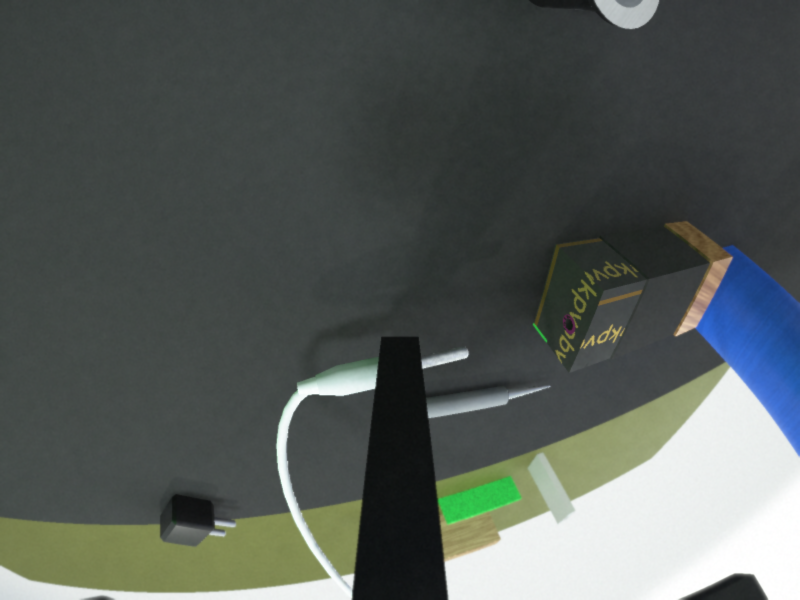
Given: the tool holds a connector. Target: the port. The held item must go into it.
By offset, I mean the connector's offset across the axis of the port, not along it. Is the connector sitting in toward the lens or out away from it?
out
